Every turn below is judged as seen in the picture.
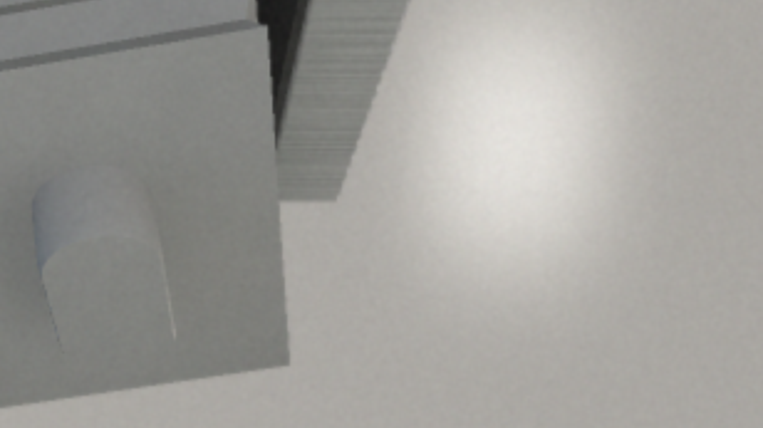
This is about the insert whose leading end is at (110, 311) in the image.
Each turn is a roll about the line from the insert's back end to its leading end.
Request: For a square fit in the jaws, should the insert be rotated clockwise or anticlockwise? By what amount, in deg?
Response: 11° clockwise

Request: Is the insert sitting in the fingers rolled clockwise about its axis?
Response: No

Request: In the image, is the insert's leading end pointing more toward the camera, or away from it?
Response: Toward
